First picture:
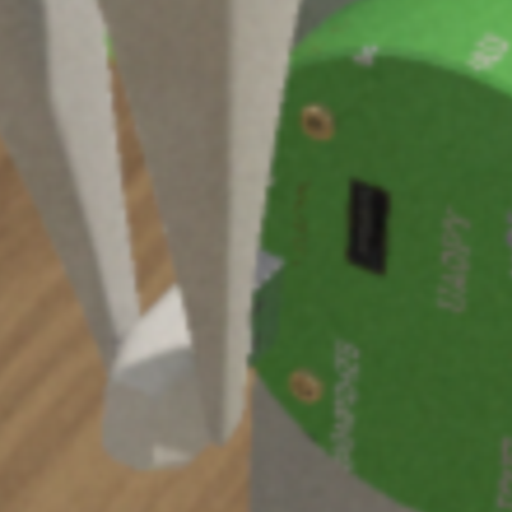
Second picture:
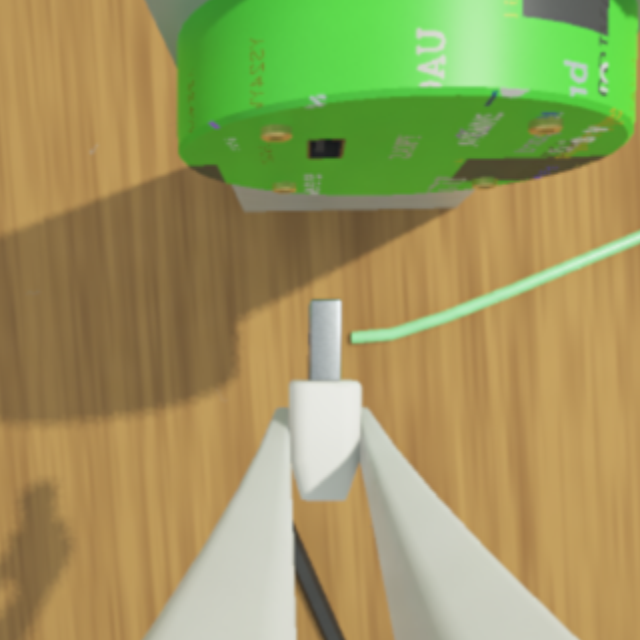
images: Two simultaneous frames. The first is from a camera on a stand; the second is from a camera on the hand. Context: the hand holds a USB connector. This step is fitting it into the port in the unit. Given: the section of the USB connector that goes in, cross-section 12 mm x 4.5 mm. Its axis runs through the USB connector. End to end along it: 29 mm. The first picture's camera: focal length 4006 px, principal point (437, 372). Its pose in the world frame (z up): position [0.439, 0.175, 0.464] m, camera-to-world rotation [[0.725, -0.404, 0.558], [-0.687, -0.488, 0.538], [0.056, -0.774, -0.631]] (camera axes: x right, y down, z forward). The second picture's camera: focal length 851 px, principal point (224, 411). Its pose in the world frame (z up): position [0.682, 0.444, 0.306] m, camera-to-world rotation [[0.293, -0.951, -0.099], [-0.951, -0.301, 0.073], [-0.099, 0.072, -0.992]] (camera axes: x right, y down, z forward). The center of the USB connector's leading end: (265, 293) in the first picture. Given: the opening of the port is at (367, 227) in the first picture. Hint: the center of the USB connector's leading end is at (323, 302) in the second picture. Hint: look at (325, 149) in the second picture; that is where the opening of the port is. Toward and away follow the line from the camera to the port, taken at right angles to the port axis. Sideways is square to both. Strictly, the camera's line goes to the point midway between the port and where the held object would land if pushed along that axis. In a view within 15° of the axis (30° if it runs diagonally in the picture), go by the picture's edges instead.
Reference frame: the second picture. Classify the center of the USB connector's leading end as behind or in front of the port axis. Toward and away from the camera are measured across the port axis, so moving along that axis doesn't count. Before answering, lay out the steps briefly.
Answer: The second picture: leading end at (323, 302), port at (325, 149)
The first picture: leading end at (265, 293), port at (367, 227)
Let g be the gap along the axis, d the offset away from the second picture's camera, and s the offset to the right in the second picture
s ≈ -0.1 mm
In the second picture it looks 22.2 mm out along the axis: 0.98 g + 0.22 d = 22.2
In the first picture it looks -3.0 mm across the axis (right is positive): 0.54 d + 0.84 s = -3.0
Solving: g = 23.9 mm, d = -5.4 mm
So: in front
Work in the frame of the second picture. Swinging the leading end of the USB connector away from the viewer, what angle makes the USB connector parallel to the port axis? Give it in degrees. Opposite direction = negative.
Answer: -1
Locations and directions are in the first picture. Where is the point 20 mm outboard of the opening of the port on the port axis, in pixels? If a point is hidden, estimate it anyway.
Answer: (283, 312)
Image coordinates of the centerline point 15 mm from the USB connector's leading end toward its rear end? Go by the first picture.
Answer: (197, 359)
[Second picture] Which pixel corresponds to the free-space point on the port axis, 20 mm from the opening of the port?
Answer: (324, 278)
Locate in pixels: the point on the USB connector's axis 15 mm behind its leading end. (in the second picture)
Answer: (323, 400)
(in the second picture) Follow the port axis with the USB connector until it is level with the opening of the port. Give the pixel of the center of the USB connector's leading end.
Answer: (324, 140)
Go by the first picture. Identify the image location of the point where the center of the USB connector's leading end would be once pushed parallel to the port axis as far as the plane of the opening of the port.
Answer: (368, 191)
